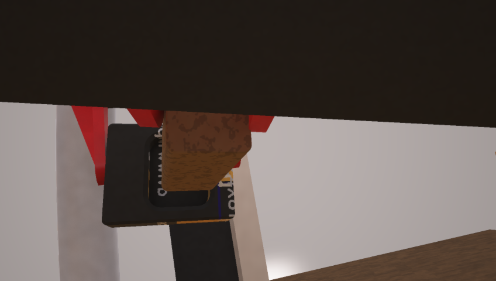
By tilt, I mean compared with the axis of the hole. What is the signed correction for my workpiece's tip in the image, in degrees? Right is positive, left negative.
2°

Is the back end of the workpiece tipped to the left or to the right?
right

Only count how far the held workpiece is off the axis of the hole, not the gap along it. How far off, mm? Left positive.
-2.8 mm

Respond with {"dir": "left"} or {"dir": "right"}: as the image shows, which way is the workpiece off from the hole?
{"dir": "right"}

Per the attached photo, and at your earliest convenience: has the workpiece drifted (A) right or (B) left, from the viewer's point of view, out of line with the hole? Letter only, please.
A

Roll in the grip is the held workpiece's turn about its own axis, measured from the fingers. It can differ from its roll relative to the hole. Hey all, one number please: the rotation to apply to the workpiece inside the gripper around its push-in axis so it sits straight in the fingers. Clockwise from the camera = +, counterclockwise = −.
5°
